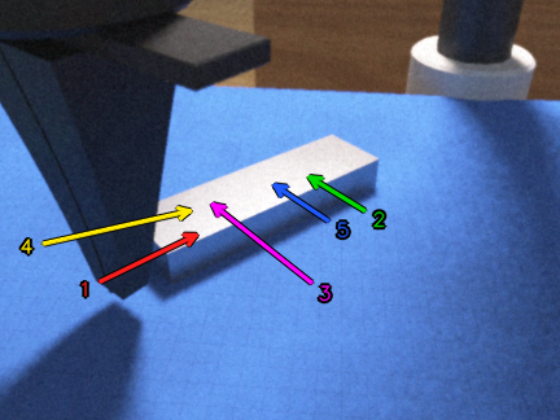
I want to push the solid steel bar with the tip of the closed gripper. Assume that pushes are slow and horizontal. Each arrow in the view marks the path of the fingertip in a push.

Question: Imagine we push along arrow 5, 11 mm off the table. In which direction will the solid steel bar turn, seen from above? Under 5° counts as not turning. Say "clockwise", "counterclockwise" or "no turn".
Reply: counterclockwise
